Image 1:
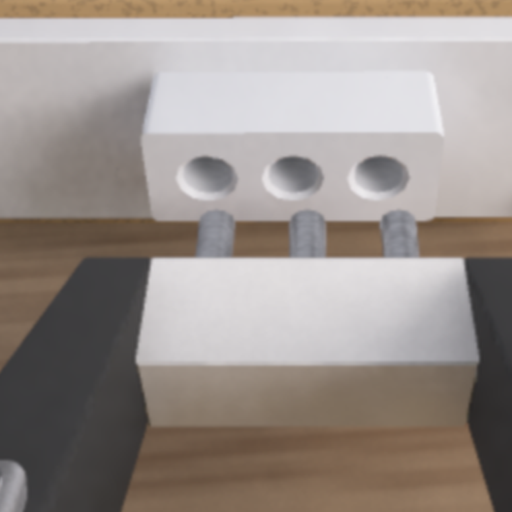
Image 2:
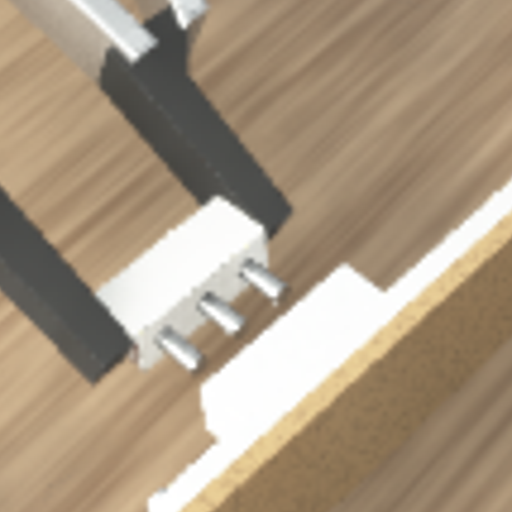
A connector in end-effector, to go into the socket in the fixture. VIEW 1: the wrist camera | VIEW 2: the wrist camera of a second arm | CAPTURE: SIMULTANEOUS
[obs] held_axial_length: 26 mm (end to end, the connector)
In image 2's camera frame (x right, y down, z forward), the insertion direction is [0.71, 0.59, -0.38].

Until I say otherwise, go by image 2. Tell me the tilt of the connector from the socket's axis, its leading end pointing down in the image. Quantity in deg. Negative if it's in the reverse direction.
-1
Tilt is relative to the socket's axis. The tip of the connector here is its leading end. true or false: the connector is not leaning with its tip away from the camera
true
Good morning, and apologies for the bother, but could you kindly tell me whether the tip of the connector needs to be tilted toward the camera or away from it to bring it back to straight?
Away
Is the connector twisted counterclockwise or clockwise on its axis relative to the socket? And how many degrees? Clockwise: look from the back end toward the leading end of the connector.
0°
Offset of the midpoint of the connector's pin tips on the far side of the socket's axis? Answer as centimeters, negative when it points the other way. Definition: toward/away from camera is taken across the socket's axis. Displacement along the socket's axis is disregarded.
-0.1
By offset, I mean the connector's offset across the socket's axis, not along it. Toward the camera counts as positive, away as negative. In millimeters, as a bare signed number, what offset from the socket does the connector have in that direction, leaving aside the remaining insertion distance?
1
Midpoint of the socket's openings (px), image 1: [293, 178]
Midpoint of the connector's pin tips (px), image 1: [307, 221]
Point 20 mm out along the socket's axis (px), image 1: [291, 291]
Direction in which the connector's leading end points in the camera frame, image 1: [0.00, -0.65, 0.76]
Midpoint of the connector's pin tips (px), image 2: [242, 330]
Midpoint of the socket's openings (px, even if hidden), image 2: [277, 347]
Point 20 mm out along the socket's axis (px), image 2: [209, 292]
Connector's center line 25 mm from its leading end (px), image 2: [161, 266]
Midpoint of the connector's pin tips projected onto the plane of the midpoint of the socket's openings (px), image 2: [270, 353]
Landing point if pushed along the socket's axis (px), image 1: [307, 178]
